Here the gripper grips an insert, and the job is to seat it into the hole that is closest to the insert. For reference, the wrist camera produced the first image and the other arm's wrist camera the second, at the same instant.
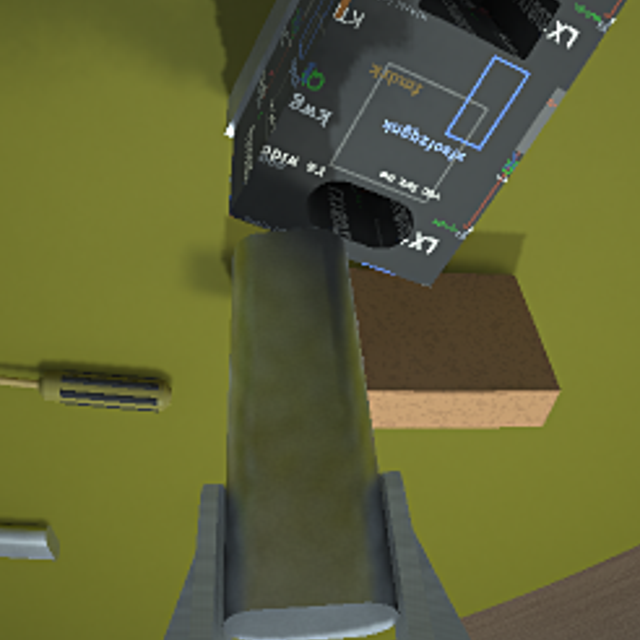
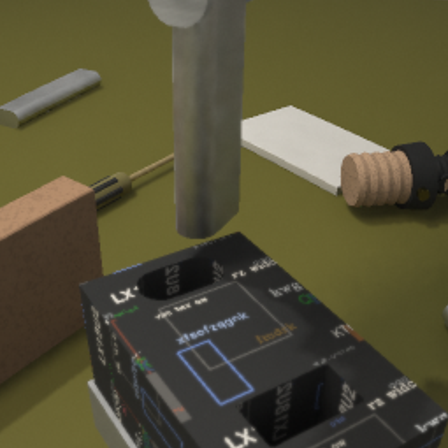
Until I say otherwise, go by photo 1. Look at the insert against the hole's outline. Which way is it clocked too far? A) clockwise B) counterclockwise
B
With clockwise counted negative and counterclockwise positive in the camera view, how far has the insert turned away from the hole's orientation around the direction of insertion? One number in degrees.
+29°
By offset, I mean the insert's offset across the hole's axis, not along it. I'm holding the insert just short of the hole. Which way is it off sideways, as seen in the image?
Left.
